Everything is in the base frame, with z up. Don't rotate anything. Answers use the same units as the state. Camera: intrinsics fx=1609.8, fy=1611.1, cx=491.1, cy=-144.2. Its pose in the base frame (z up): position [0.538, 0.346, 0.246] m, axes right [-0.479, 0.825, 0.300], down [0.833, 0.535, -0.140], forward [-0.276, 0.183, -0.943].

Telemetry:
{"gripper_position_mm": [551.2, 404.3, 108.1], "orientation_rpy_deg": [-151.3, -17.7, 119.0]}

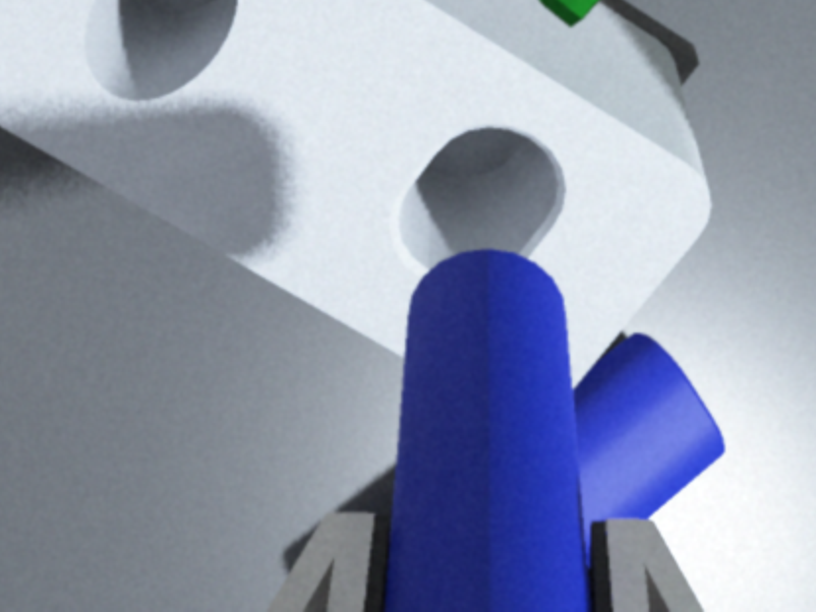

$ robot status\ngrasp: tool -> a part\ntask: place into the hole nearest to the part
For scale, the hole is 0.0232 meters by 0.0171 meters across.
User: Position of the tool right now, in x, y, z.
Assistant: [551.2, 404.3, 108.1]

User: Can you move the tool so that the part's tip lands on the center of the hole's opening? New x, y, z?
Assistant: [536.9, 407.0, 73.8]

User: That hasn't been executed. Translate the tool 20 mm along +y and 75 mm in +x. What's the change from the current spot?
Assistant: [75.0, 20.0, 0.0]
